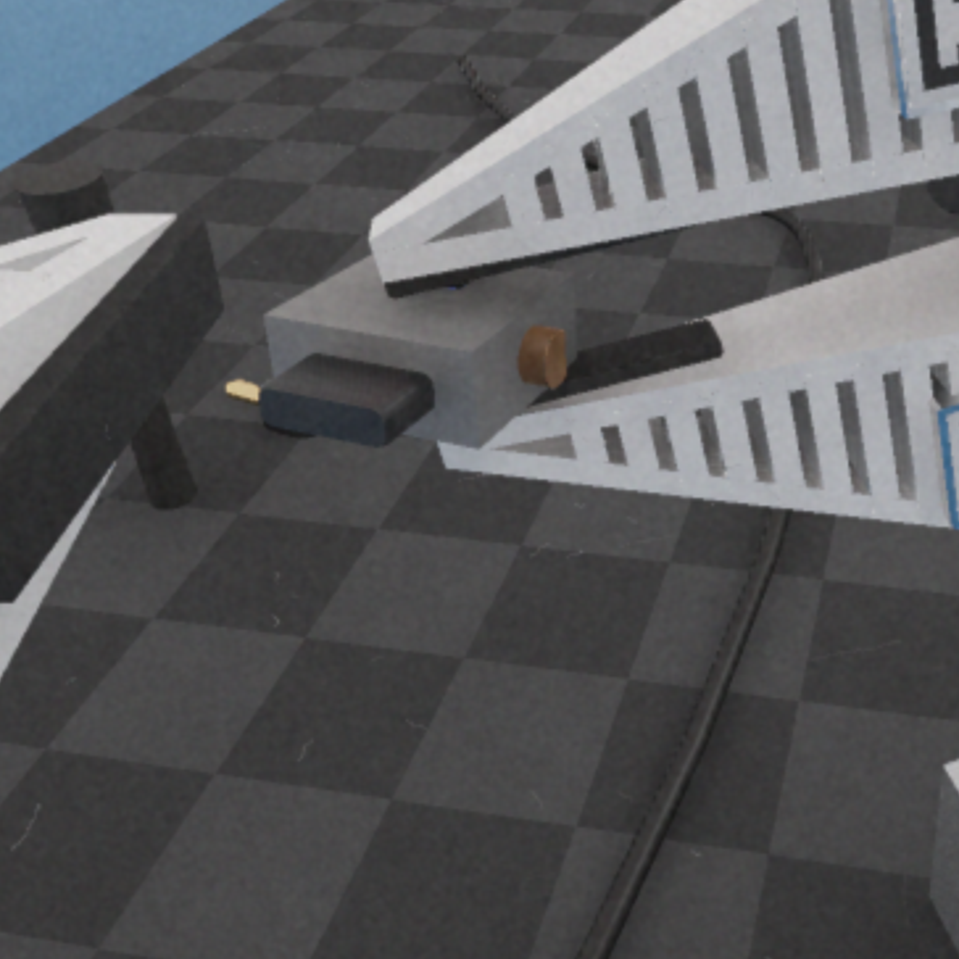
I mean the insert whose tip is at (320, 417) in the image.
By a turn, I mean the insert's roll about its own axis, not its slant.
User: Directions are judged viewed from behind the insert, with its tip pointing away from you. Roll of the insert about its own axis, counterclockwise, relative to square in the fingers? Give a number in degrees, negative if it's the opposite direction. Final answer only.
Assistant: 11
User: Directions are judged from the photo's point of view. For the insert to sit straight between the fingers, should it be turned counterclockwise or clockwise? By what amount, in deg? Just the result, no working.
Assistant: counterclockwise, 11 degrees
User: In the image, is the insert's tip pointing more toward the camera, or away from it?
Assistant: toward
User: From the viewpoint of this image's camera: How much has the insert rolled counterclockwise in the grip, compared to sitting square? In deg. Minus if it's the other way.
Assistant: -11
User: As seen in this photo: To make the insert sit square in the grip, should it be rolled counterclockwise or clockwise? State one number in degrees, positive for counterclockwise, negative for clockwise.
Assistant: 11
